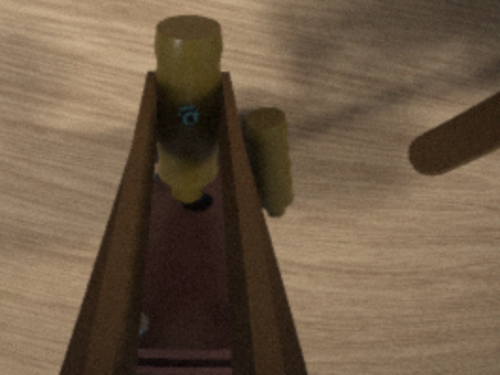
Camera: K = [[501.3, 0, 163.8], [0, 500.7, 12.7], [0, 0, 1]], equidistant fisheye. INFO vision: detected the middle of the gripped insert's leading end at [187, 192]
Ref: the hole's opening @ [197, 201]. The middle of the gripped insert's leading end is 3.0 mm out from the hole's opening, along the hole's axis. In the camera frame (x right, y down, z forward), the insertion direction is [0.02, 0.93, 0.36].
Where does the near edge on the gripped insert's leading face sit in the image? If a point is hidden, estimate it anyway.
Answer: [187, 202]

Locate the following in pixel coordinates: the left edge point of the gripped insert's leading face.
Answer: [171, 192]

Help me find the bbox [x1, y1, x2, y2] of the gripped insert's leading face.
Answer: [171, 182, 202, 202]

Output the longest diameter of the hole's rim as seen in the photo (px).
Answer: 32

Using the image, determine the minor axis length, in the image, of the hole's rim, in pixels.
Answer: 21

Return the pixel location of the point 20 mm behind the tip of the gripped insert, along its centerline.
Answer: [188, 128]

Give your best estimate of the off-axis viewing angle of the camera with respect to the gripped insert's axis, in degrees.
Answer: 48.2

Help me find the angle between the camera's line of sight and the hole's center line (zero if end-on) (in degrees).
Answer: 47.2

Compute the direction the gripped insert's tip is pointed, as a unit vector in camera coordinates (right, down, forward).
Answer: [0.02, 0.93, 0.36]

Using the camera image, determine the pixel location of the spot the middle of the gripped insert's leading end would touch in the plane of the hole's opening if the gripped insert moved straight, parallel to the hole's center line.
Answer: [187, 200]

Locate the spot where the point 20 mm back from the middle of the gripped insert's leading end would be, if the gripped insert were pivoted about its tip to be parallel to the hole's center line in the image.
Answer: [188, 128]

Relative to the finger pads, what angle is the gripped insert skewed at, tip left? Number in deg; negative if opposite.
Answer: 0.0

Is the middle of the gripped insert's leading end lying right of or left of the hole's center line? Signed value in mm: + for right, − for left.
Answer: -2.5

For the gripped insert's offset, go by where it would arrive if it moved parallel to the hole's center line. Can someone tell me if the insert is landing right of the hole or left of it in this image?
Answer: It's landing left of it.
